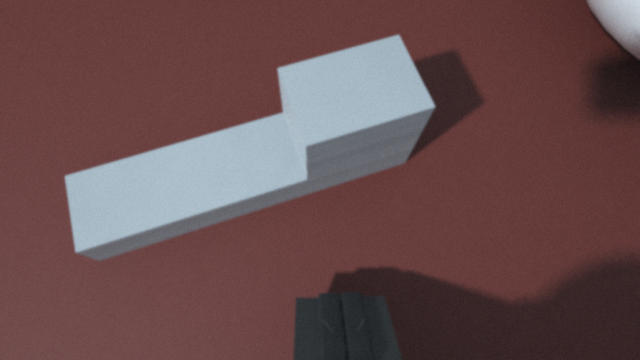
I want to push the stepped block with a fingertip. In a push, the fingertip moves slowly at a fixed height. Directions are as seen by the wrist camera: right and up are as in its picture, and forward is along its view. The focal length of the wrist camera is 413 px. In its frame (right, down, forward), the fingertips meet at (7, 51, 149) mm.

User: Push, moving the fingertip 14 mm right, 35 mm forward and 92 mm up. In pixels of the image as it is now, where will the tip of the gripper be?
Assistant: (366, 87)

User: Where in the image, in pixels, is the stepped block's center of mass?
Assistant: (282, 148)

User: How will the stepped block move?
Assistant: It slides, and turns counterclockwise by about 30° (seen from above).
